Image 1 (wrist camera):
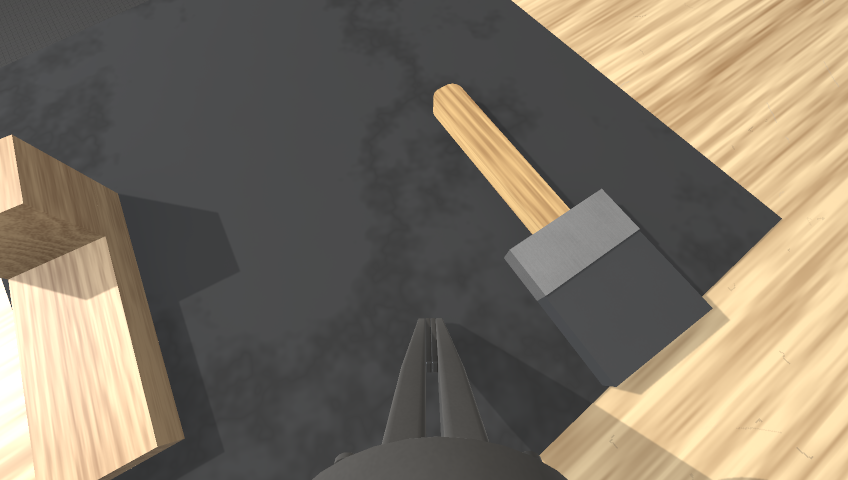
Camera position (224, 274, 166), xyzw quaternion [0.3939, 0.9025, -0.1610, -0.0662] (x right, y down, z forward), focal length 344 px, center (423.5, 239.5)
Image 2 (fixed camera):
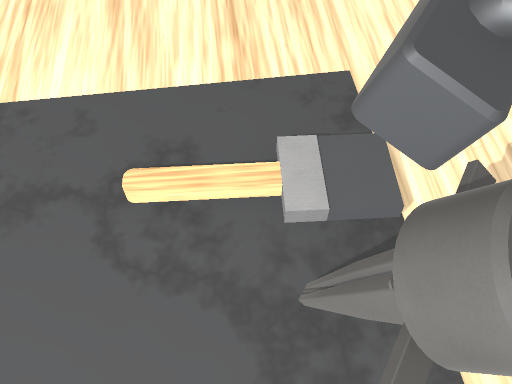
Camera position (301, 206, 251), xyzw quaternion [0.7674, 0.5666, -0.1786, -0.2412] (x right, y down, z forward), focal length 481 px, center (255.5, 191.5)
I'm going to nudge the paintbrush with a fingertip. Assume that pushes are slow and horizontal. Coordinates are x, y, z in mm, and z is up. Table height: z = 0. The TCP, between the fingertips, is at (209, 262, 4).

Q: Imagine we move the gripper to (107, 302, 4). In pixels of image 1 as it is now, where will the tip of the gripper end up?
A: (623, 225)

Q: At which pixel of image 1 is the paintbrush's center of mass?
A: (560, 233)

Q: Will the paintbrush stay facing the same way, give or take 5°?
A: No.
